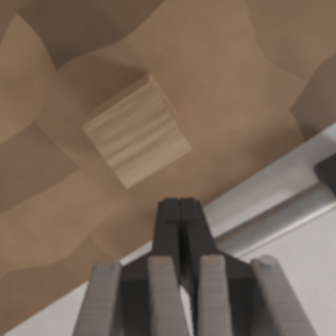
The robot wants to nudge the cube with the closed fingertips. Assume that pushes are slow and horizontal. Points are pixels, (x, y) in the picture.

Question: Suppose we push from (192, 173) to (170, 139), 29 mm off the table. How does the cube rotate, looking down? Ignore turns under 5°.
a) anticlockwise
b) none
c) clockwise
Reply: a
